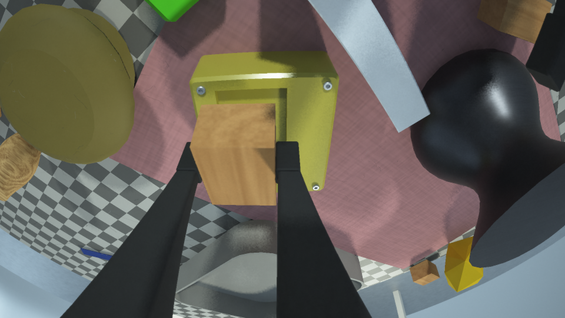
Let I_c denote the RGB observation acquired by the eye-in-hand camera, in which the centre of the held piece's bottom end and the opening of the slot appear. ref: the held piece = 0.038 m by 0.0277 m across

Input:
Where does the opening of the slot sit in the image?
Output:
[253, 127]
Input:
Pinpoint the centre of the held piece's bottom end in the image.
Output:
[242, 137]
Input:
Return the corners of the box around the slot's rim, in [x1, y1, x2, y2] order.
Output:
[214, 88, 287, 160]
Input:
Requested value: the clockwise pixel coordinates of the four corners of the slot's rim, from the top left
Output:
[214, 91], [287, 88], [286, 158], [226, 160]
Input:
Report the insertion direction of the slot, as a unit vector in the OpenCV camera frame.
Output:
[-0.05, -0.69, 0.73]
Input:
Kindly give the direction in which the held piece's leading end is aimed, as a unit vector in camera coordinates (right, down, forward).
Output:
[0.00, -0.79, 0.61]
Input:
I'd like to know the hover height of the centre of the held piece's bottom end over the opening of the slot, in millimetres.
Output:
19
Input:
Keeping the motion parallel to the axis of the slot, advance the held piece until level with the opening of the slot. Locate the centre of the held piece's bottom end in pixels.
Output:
[244, 112]
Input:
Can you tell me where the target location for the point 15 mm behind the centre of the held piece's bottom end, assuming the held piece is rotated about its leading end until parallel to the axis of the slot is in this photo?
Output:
[240, 163]
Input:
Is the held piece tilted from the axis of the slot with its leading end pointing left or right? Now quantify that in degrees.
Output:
2° right
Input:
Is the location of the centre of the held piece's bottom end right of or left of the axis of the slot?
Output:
Left
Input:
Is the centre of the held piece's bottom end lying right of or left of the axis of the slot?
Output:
Left
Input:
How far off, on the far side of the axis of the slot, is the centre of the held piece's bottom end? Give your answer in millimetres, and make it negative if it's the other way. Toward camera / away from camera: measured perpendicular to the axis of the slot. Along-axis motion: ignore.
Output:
-8
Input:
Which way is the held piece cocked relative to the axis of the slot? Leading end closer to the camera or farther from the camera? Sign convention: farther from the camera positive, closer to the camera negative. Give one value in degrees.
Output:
-9
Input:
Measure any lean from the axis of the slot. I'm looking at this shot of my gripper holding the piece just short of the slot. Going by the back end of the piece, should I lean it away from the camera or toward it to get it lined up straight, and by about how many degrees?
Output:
Toward the camera, 9°
